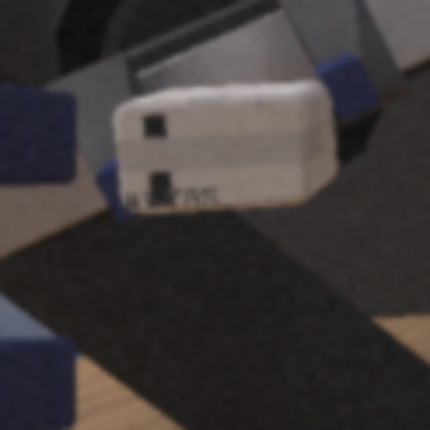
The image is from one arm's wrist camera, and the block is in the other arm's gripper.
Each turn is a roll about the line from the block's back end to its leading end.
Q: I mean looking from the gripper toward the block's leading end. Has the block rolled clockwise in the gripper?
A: no
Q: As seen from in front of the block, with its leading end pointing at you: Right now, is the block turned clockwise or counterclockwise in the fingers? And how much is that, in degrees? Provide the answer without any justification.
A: clockwise, 23°
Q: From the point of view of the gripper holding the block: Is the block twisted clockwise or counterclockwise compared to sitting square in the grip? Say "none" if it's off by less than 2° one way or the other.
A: counterclockwise
